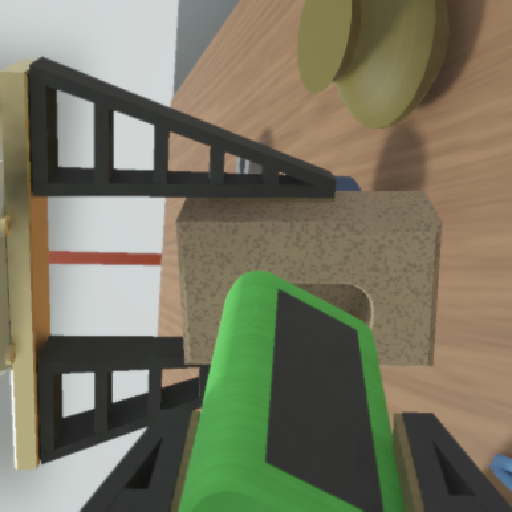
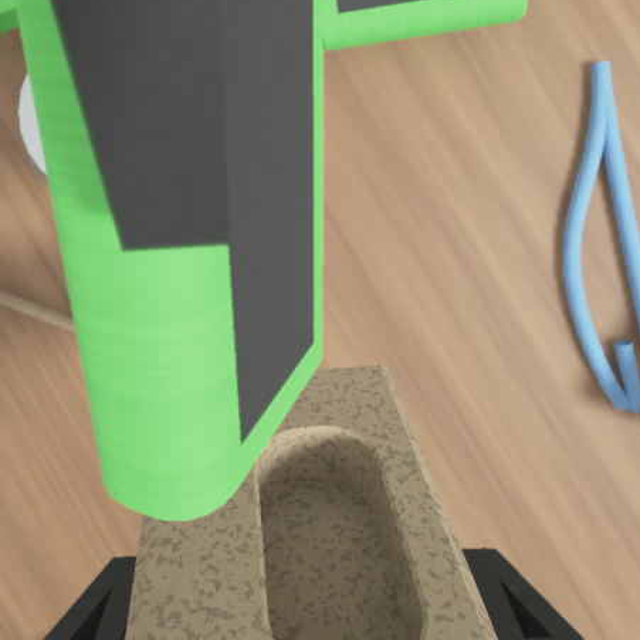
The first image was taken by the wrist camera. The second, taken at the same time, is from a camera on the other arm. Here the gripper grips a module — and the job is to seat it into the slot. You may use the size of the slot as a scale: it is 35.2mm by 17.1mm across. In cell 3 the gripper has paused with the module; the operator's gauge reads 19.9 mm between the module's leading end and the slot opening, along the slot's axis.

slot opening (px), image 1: (299, 315)
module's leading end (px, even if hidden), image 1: (300, 320)
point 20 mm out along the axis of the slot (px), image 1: (300, 369)
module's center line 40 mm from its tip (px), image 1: (299, 487)
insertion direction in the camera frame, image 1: [0.04, -0.26, 0.96]
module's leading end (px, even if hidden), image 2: (225, 407)
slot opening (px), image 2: (329, 526)
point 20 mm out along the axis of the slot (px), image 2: (330, 398)
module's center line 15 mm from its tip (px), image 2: (217, 292)
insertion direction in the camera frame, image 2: [0.03, 0.92, 0.39]
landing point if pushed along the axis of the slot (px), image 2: (235, 535)
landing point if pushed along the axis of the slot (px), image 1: (299, 271)
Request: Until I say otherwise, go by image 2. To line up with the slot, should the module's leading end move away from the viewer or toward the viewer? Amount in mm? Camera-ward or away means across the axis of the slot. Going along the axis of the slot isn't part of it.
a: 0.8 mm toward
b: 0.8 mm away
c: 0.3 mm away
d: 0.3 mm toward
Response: b
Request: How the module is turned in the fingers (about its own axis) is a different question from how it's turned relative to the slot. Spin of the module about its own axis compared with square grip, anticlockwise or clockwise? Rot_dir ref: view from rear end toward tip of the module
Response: clockwise
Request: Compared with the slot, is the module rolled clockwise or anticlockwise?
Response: clockwise
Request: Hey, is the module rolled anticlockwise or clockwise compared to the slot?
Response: clockwise
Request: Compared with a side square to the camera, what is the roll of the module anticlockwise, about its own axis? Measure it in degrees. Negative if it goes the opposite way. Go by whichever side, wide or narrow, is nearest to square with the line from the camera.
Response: -33
